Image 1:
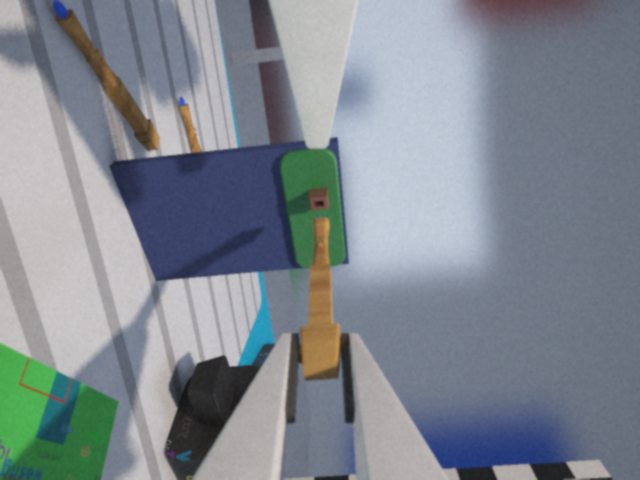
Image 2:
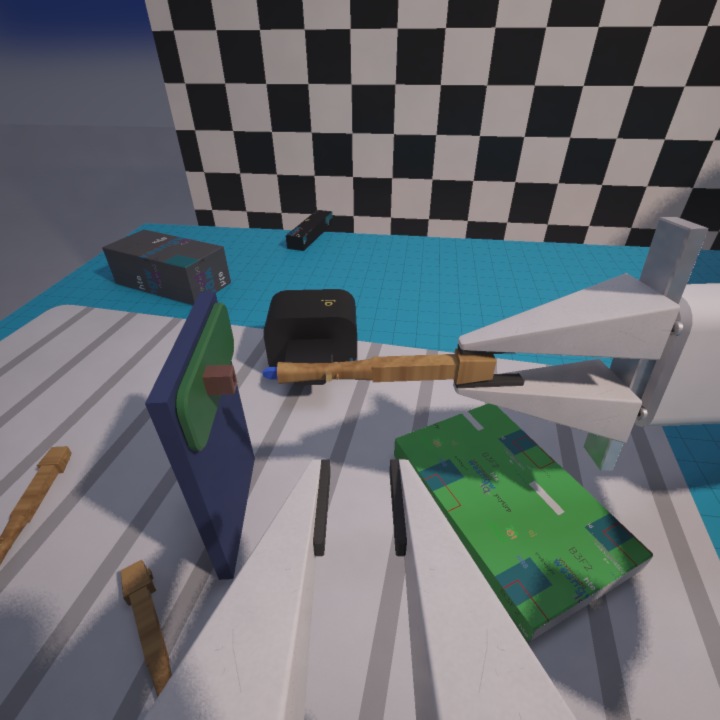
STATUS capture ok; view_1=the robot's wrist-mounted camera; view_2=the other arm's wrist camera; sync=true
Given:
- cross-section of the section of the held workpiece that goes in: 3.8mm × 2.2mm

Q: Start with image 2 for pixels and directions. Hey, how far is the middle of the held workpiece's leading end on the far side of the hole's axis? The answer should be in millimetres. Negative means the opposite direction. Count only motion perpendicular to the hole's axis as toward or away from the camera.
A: 0.9

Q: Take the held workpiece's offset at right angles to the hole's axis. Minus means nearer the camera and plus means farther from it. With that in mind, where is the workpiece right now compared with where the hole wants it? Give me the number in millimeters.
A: +0.9 mm

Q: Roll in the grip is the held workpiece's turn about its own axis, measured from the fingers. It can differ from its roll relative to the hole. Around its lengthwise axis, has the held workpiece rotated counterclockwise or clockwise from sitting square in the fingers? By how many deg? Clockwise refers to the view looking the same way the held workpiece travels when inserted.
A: Hard to tell from this view: somewhere between 7° clockwise and 23° counterclockwise. A closer look or another angle would help.

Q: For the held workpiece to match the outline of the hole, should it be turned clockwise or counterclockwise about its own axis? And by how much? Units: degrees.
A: Can't tell exactly from this view: somewhere between 11° clockwise and 18° counterclockwise. I'd look again from closer, or from another side.

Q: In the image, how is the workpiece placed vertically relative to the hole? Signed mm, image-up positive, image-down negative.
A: +1.6 mm

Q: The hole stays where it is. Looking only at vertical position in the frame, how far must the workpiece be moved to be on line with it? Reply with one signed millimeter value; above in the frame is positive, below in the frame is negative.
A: -1.6 mm
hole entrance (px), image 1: [318, 203]
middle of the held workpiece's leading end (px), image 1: [320, 217]
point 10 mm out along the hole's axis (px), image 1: [318, 215]
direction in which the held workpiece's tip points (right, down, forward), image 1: [0.00, -0.53, 0.85]
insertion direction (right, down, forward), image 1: [0.00, -0.53, 0.85]
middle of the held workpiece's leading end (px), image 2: [262, 373]
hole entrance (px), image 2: [234, 379]
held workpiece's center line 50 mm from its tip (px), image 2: [407, 368]
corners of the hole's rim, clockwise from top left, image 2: [233, 372], [236, 381], [234, 386], [232, 377]
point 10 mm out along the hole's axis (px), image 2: [263, 378]
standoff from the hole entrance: 9.5 mm
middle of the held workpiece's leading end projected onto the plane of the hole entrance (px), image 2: [234, 374]
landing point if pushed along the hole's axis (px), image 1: [320, 207]

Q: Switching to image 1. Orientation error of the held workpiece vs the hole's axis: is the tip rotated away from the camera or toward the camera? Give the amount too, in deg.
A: 0°
